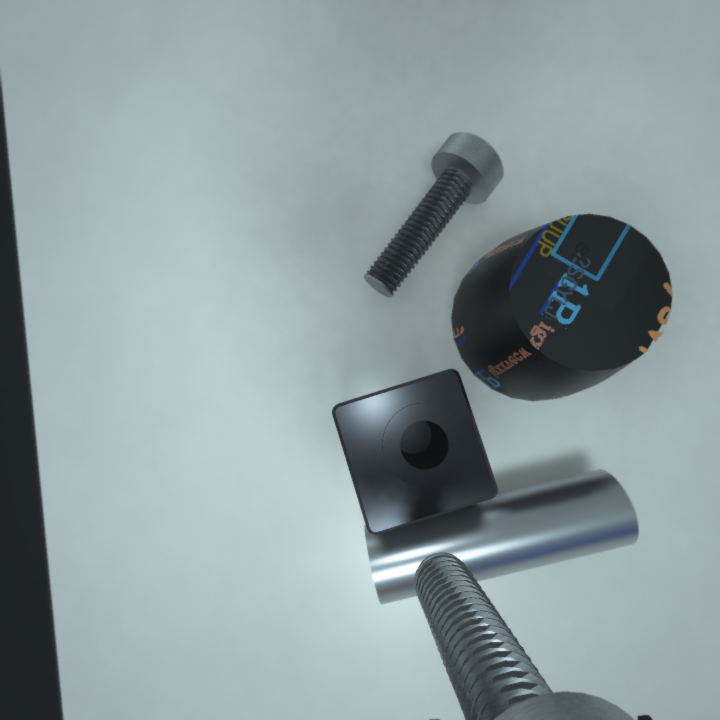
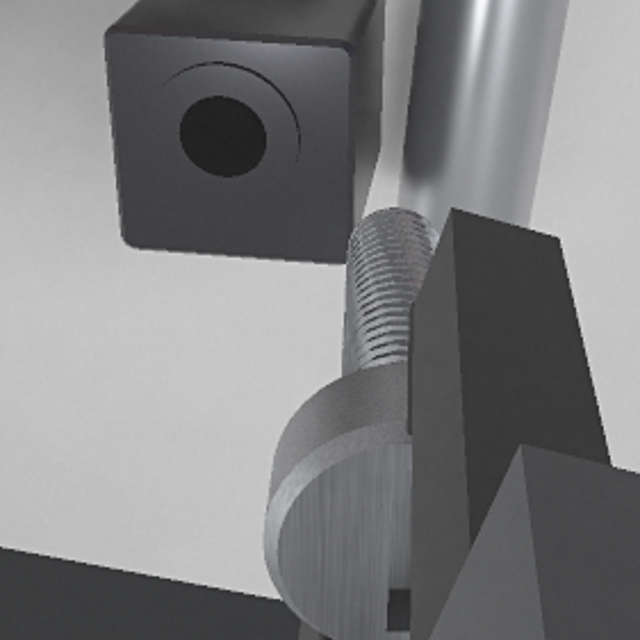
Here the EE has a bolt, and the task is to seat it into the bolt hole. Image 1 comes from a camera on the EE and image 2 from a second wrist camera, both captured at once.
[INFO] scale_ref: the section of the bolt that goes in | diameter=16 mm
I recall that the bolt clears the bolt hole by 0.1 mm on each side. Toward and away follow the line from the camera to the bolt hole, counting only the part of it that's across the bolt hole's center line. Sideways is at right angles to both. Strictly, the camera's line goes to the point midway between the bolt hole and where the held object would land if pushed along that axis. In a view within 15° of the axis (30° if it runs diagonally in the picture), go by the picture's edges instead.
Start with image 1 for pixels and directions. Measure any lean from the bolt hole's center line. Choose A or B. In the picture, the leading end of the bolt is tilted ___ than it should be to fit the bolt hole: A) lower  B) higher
B
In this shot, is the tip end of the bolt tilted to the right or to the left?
It's tilted to the left.
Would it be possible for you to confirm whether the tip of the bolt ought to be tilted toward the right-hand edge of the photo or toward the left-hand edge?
It ought to be tilted toward the right-hand edge.
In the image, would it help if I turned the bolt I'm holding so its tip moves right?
Yes
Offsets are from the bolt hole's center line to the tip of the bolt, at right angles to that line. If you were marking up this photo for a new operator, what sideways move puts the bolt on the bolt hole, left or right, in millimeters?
Left, 1.7 mm
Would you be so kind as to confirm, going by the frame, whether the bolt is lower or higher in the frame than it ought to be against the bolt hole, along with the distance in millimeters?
Lower, 34.8 mm
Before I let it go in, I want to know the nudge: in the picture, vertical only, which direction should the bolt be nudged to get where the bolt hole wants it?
Up
